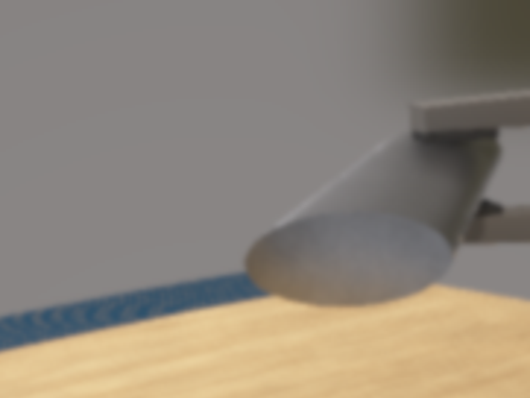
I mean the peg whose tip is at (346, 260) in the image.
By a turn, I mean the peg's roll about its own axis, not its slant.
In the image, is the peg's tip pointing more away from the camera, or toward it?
toward

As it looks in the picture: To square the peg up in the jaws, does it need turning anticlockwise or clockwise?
clockwise

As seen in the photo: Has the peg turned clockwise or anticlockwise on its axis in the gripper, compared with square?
anticlockwise
